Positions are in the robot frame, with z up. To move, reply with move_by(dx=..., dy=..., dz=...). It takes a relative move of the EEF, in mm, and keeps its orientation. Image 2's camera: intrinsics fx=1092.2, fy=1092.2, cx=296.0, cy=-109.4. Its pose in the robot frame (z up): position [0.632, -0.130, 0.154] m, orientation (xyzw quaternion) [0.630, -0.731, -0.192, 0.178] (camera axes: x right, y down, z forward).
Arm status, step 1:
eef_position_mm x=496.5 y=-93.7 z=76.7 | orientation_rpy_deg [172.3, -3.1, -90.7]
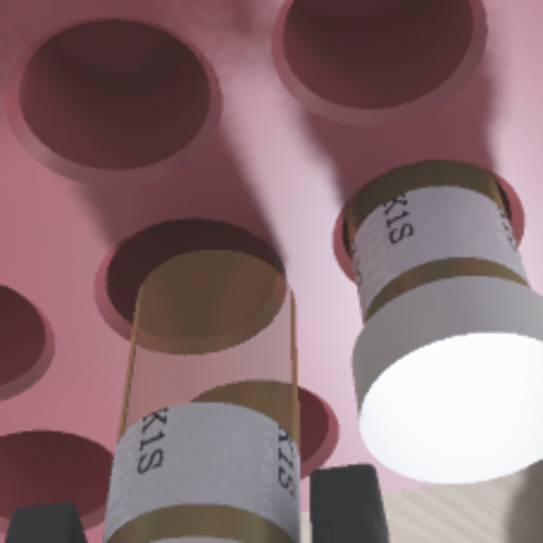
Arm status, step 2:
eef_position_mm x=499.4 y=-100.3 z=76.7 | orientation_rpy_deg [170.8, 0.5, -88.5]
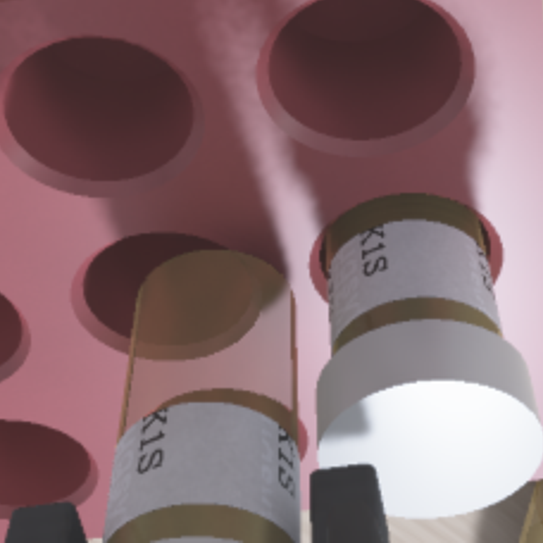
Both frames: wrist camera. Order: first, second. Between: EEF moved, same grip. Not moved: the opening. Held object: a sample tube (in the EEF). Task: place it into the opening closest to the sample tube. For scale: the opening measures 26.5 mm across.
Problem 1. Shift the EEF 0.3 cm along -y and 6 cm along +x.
move_by(dx=60.0, dy=-3.0, dz=0.0)

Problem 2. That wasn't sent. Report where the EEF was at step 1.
x=496.5 y=-93.7 z=76.7

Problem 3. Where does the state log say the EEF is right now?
x=499.4 y=-100.3 z=76.7

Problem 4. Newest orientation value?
[170.8, 0.5, -88.5]
